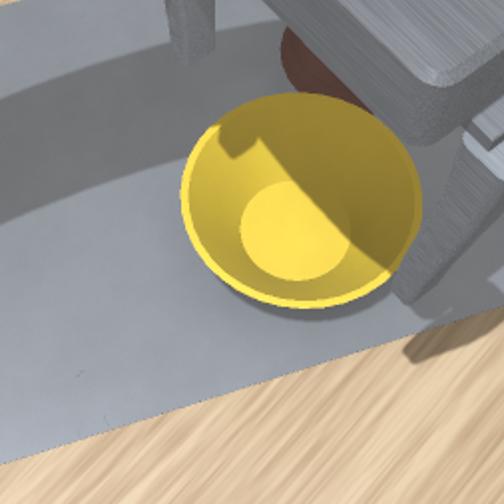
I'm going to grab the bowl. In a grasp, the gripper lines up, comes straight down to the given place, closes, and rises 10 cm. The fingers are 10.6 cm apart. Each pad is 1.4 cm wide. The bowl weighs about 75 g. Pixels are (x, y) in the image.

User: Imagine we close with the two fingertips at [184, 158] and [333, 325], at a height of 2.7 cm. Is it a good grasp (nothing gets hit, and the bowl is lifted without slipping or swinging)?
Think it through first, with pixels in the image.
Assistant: Way in: clear.
The fingers overlap it by 1.3 cm from their tips.
Width at the pads: 9.8 cm
Once gripped, the pads press on it about 20° from head-on.
Weight: about 75 g
Center of mass: [297, 217], 2.6 cm horizontally from the middle of where it's gripped
The pads can hold that.
Answer: Yes
